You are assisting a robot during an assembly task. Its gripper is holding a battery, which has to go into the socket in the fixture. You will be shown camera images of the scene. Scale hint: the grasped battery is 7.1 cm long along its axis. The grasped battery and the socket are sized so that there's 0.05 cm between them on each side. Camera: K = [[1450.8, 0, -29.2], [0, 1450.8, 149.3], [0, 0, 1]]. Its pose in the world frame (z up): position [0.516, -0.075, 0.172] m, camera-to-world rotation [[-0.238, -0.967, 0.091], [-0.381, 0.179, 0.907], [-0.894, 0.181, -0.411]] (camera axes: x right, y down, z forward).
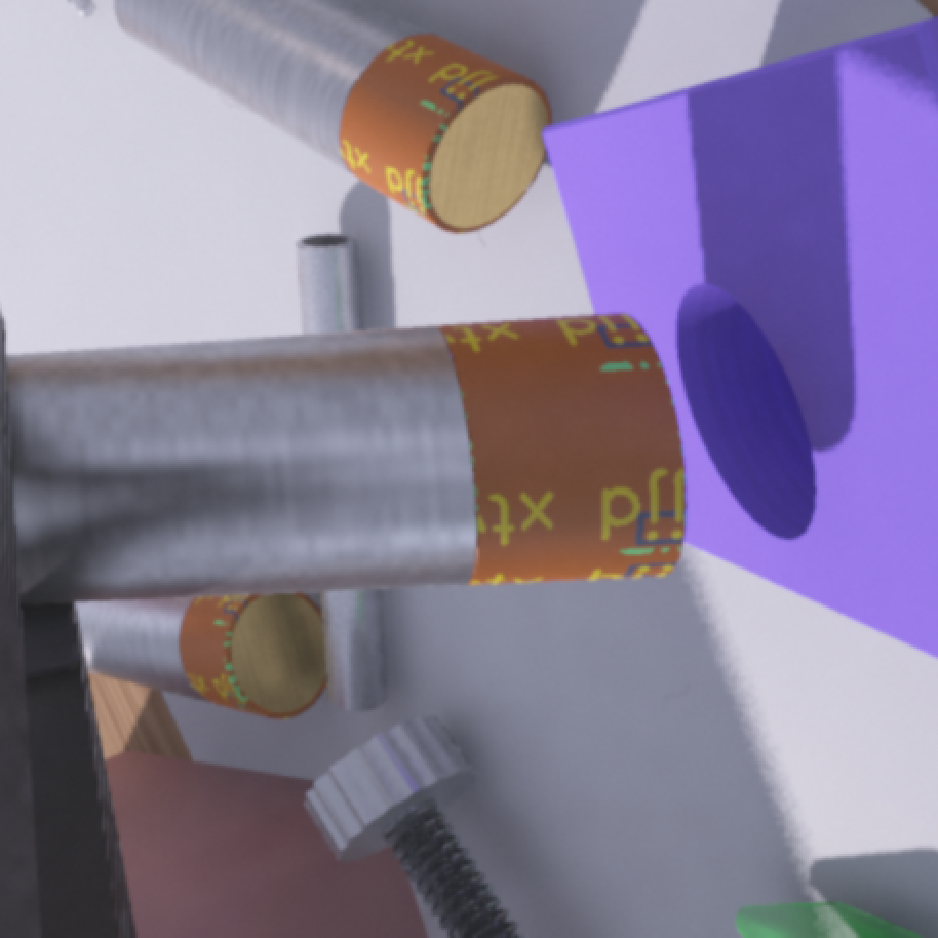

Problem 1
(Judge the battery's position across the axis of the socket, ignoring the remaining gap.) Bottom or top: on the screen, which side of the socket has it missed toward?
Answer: bottom

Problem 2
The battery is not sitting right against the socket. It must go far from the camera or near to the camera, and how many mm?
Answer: Far from the camera, by 6 mm.

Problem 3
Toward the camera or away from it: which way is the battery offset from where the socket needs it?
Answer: Toward

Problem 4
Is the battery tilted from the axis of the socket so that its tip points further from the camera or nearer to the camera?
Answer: nearer

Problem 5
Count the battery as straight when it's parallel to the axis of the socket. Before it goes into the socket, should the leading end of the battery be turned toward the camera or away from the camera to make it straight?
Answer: away

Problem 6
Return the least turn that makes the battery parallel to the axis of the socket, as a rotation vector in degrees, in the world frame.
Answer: [4, -8, 4]

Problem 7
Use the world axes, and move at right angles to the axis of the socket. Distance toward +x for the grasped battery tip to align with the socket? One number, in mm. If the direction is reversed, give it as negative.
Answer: 0

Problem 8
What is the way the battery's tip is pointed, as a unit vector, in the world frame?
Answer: [-0.16, -0.52, -0.84]

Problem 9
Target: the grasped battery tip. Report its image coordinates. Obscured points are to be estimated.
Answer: (643, 441)

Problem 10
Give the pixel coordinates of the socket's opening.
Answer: (740, 409)

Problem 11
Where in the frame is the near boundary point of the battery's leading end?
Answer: (684, 431)

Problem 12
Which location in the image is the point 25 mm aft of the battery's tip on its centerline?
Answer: (329, 459)

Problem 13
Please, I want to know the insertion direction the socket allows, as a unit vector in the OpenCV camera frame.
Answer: [0.97, -0.24, -0.05]

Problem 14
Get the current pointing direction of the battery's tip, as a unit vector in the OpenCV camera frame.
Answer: [0.99, -0.09, -0.14]

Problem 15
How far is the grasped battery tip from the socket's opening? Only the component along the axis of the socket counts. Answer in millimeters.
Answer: 10 mm

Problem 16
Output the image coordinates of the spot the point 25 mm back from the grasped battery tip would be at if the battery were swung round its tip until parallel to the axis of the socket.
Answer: (341, 512)

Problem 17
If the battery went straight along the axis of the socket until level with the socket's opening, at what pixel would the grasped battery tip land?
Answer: (770, 411)

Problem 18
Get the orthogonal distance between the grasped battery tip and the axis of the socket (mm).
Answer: 6
